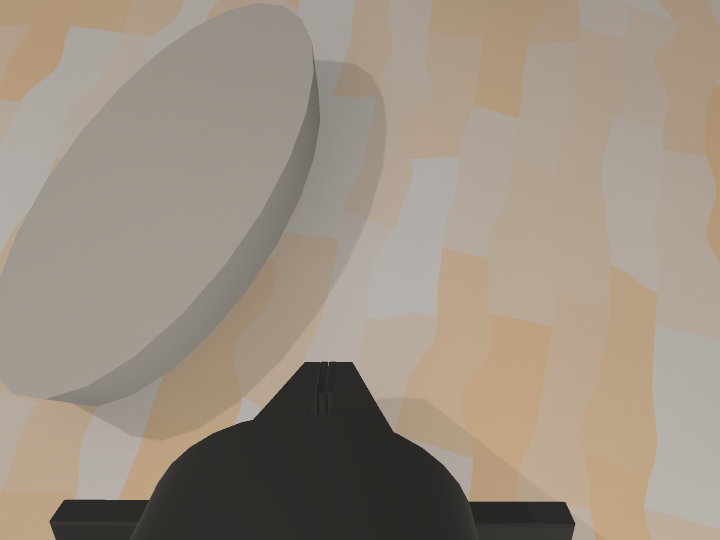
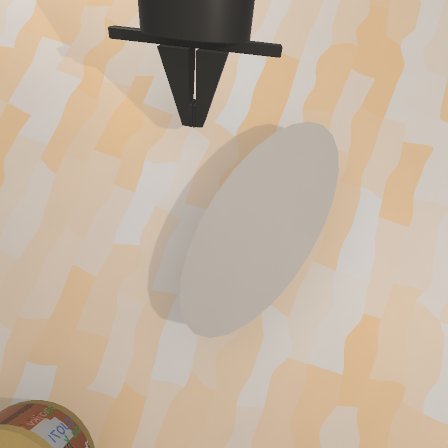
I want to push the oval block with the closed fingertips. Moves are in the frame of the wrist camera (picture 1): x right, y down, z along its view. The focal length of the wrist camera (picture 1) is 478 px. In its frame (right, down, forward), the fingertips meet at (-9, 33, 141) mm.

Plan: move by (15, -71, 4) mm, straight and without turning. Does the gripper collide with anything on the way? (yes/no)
no
